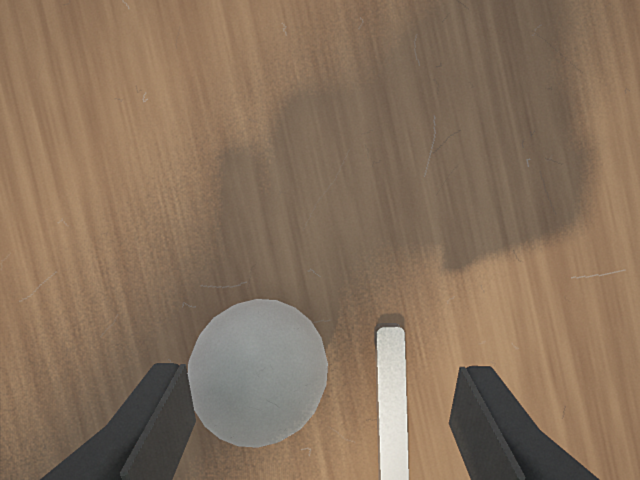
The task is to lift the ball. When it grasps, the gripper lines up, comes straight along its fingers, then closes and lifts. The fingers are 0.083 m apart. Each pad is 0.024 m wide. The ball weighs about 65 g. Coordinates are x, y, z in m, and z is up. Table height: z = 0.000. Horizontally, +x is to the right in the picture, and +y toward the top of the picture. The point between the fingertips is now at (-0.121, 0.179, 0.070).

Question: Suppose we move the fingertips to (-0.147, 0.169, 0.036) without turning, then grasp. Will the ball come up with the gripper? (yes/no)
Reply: yes

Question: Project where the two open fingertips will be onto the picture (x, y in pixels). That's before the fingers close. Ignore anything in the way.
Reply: (159, 376) and (357, 378)

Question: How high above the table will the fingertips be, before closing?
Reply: 0.036 m

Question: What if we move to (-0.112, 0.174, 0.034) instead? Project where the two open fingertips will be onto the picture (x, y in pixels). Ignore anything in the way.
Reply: (245, 362) and (441, 364)

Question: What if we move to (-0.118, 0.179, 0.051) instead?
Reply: (218, 369) and (441, 370)

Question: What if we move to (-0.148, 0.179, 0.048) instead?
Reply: (143, 365) and (359, 367)
